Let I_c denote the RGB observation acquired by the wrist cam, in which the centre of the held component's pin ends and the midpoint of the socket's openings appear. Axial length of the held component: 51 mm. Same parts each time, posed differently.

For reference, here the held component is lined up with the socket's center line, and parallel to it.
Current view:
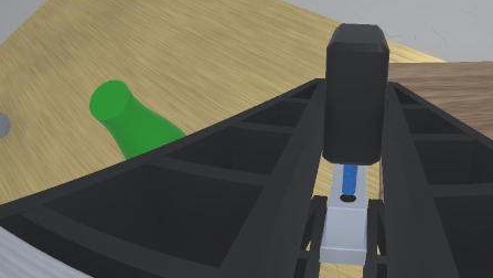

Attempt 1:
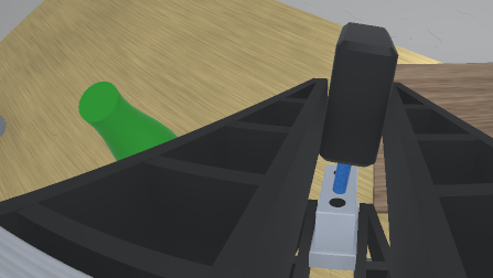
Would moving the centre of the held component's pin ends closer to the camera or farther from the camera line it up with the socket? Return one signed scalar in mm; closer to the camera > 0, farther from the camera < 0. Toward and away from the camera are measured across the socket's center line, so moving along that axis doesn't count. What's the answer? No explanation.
3
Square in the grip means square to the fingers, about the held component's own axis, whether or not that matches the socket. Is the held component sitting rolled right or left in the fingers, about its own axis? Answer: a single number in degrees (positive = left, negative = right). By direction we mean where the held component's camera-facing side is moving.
0.0
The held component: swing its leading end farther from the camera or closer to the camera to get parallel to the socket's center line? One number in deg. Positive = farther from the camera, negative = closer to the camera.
-0.3
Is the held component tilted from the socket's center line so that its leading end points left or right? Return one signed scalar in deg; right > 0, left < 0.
-6.5
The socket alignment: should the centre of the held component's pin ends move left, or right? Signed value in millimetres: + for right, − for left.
0
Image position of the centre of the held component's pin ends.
x=340, y=176
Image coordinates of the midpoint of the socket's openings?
x=339, y=186
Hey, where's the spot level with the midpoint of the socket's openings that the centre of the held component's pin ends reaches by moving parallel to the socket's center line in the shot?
x=340, y=182

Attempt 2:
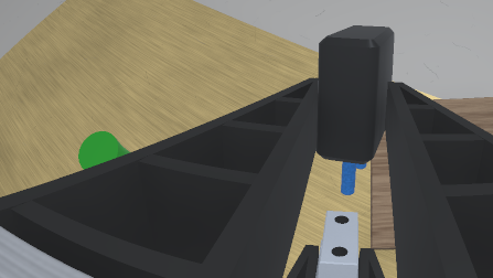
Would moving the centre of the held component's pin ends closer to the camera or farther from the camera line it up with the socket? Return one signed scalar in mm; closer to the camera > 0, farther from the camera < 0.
6
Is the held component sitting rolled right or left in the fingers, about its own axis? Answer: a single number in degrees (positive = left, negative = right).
11.5
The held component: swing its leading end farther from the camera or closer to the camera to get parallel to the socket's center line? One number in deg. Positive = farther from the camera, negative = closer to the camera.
0.0
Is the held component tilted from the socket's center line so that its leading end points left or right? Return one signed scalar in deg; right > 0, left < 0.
0.8
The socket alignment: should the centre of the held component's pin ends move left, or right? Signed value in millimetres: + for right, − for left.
-3
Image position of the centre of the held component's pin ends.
x=354, y=179
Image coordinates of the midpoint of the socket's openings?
x=340, y=234
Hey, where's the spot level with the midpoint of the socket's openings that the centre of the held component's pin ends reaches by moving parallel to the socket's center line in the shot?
x=350, y=225
